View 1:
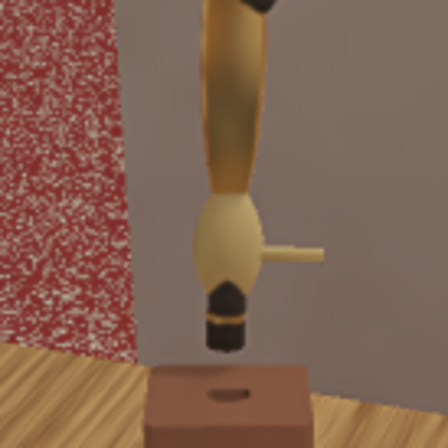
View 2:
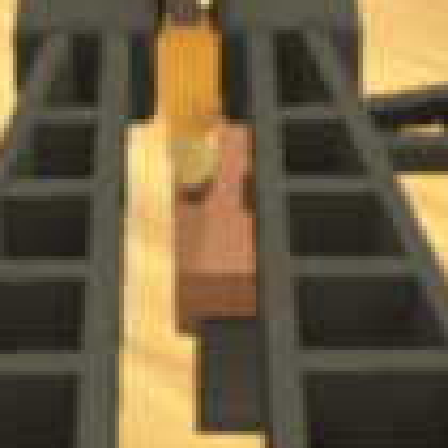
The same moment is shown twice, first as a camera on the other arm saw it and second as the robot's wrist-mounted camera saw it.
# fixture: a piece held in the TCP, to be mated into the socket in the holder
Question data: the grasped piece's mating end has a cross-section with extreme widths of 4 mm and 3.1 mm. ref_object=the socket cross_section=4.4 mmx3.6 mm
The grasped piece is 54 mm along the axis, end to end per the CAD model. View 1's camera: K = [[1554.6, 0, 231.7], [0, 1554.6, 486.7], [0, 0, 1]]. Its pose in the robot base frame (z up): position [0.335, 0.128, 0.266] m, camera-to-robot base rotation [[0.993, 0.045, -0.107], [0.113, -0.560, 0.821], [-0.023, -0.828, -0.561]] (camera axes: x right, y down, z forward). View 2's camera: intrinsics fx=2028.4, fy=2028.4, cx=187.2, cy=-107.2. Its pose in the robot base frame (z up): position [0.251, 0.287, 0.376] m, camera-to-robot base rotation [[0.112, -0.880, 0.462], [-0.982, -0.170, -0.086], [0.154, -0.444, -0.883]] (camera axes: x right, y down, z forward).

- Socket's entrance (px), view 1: [228, 393]
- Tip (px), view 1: [225, 346]
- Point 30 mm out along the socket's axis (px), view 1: [226, 84]
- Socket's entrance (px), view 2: [254, 192]
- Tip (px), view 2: [192, 185]
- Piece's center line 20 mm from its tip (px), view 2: [189, 102]
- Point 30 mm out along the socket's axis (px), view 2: [263, 74]
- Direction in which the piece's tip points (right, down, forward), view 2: [0.01, 0.49, 0.87]
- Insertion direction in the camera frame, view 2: [0.00, 0.47, 0.89]
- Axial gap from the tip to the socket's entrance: 2.8 mm
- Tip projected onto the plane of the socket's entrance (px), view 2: [192, 195]
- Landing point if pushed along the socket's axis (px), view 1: [225, 371]
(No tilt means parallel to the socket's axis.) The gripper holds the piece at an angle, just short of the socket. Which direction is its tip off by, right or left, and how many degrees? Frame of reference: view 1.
Left, 2 degrees
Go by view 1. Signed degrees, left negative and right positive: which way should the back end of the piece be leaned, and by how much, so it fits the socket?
-2°
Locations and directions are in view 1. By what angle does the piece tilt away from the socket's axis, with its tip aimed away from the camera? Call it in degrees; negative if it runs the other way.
0
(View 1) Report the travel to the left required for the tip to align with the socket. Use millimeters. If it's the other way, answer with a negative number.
-0.2
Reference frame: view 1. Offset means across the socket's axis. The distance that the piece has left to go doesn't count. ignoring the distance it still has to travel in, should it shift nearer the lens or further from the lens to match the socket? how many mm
nearer the lens, 6.1 mm
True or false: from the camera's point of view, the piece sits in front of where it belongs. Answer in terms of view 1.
False
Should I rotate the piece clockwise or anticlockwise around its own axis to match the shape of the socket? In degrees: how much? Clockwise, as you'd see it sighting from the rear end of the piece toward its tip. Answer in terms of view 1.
0°
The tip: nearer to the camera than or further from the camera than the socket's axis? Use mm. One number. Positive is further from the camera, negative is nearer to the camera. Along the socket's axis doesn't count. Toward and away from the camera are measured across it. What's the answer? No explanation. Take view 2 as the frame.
-0.6
